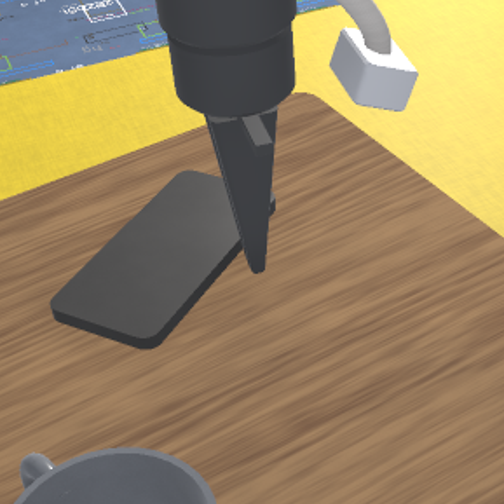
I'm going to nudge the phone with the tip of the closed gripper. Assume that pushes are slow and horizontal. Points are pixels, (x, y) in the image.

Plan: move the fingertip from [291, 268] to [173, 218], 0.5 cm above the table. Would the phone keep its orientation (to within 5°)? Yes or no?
No
